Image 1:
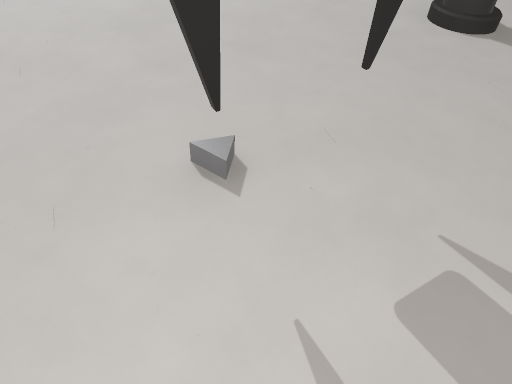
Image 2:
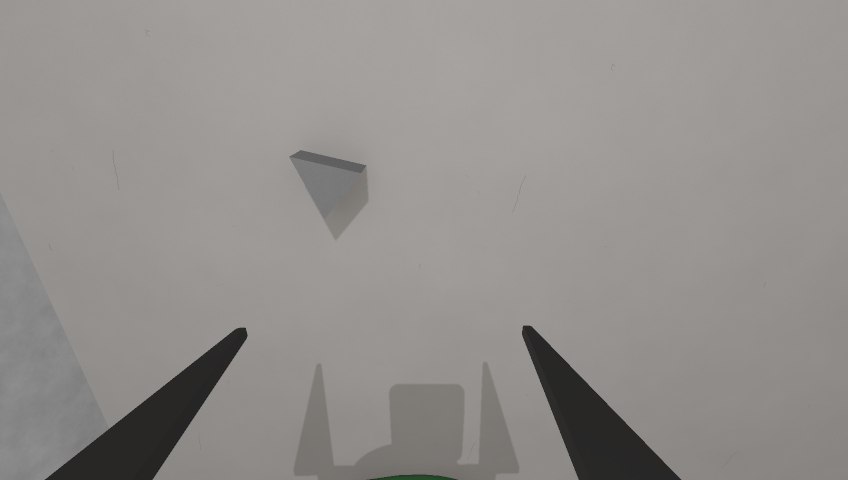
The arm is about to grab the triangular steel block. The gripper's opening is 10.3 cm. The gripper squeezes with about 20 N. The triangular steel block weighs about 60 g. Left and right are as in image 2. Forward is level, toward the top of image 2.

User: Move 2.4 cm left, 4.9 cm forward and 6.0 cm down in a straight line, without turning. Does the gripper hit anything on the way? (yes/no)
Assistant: no
